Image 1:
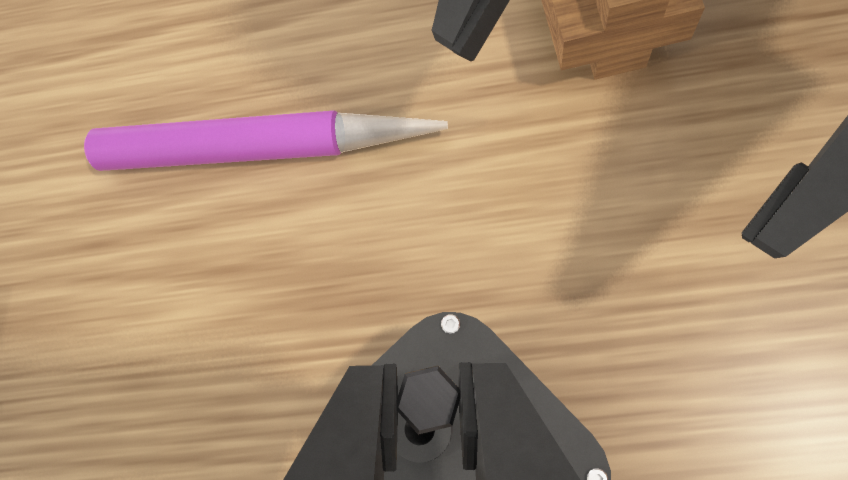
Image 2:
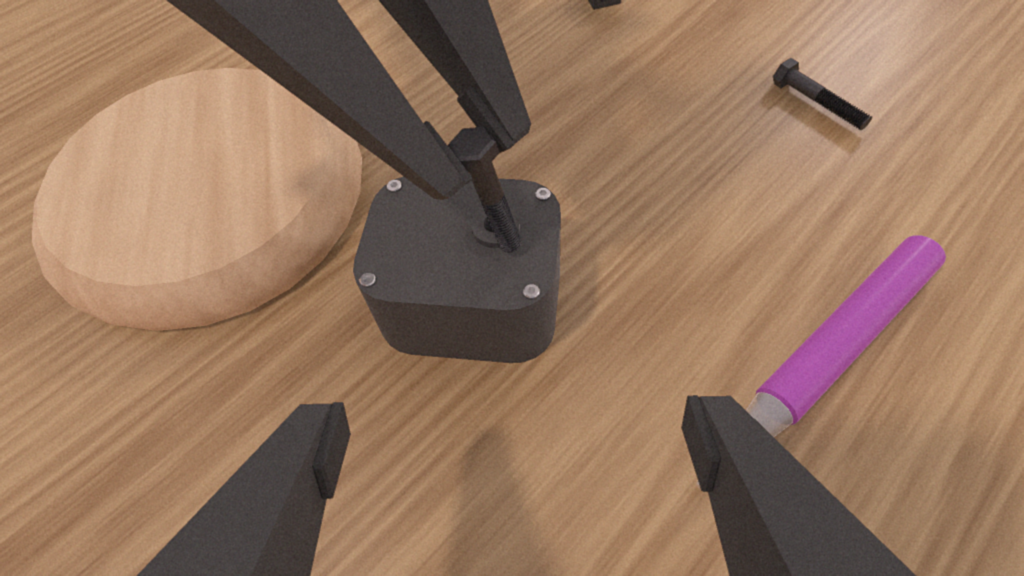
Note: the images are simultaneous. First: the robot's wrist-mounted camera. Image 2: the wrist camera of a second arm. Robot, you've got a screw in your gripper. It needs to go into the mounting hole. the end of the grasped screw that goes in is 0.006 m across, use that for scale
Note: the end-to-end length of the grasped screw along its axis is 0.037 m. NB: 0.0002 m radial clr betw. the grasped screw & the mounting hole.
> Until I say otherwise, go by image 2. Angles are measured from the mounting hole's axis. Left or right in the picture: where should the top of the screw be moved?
Right
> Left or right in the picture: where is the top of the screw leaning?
Left
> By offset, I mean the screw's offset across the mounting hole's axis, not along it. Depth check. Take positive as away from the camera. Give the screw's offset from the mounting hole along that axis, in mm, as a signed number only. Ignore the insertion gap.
-8.2
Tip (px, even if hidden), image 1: (428, 385)
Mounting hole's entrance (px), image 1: (419, 429)
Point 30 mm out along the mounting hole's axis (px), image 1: (393, 430)
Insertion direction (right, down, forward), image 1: [0.14, 0.26, 0.96]
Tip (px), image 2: (510, 243)
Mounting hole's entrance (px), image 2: (495, 223)
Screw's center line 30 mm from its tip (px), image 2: (479, 165)
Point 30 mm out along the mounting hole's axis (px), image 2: (484, 141)
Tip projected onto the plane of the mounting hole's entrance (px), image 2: (510, 246)
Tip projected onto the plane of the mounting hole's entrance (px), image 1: (428, 386)
